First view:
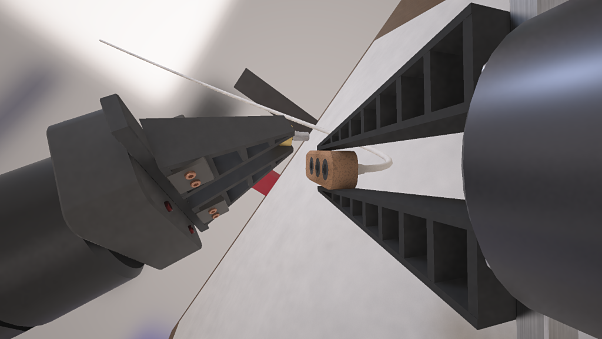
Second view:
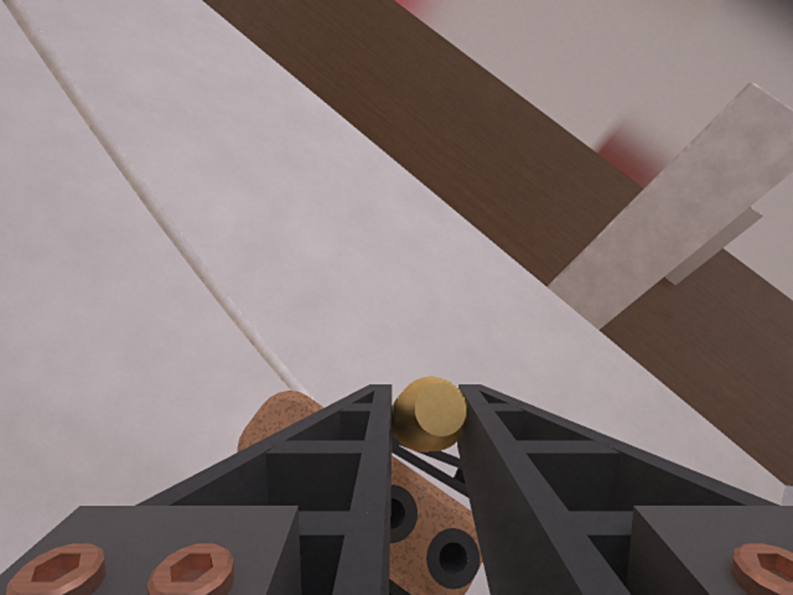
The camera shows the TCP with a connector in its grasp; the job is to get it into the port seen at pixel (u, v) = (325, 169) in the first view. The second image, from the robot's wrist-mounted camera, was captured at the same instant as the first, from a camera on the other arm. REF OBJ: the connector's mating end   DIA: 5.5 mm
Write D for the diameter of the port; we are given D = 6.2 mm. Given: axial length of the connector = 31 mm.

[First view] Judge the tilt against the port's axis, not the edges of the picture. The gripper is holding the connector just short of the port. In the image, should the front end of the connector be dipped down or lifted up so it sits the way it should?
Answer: up

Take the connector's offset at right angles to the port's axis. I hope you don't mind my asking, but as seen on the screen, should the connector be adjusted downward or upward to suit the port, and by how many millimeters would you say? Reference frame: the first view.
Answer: Downward, 18.6 mm

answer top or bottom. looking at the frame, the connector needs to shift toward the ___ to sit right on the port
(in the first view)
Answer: bottom

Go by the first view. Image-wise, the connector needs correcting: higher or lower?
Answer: Lower

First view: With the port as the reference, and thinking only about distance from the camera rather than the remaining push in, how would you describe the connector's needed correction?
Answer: Closer to the camera

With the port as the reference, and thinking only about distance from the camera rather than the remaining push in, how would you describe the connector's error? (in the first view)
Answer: Further from the camera than the target

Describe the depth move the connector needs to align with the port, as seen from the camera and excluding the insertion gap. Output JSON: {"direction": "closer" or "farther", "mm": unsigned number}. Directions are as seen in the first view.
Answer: {"direction": "closer", "mm": 22.7}
